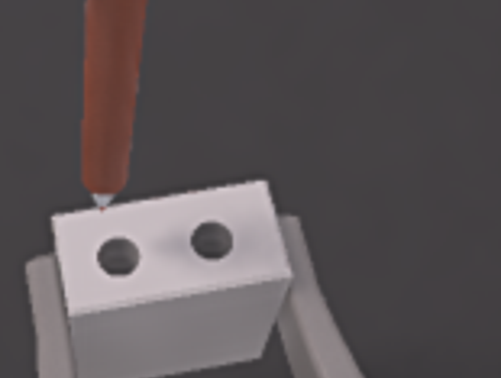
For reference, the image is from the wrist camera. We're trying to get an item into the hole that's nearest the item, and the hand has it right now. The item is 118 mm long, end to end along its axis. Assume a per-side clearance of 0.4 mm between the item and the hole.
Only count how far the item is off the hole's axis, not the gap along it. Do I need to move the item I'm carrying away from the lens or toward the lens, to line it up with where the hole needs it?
I need to move it toward the lens.

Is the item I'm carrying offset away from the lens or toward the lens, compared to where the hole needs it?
It's offset away from the lens.

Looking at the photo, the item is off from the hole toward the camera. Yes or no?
No

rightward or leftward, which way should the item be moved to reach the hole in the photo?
rightward

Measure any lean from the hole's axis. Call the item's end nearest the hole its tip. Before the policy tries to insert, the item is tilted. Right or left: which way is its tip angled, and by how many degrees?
Left, 2 degrees
